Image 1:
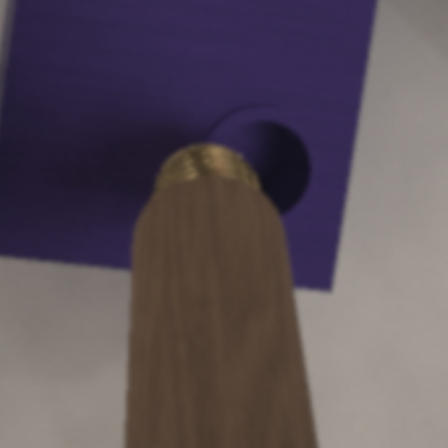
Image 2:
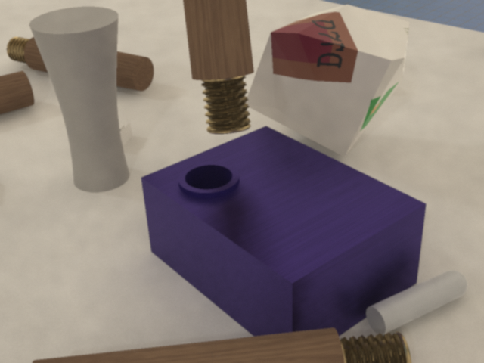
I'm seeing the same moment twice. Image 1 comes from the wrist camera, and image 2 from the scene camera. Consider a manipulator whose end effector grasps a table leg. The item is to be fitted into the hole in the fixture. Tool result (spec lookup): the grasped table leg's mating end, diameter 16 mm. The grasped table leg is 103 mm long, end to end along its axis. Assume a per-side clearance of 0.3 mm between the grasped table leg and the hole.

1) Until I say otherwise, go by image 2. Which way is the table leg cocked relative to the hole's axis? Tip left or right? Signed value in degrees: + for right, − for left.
+3
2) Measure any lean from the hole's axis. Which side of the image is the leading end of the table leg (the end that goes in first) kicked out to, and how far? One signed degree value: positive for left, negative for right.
-3°
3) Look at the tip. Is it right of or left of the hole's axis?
right
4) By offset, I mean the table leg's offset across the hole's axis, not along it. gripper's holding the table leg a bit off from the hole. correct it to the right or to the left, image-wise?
to the left
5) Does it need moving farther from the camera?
No.
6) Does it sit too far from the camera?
Yes.
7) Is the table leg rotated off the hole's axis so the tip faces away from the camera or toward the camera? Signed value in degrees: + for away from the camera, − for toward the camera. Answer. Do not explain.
-16
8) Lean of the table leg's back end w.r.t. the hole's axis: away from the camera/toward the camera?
away
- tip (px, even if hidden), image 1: x=206, y=190
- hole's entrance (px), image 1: x=262, y=170
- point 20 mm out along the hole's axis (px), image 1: x=292, y=193
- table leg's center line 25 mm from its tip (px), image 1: x=210, y=265
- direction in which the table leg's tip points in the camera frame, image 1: [0.00, -0.31, 0.95]
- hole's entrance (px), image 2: x=208, y=176
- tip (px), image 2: x=229, y=129
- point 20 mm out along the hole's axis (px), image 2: x=204, y=124
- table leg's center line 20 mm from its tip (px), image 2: x=222, y=71
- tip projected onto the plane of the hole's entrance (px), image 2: x=231, y=163
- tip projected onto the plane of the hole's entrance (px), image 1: x=191, y=175
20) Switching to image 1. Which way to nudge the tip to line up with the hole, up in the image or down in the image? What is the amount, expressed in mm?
0.4 mm up
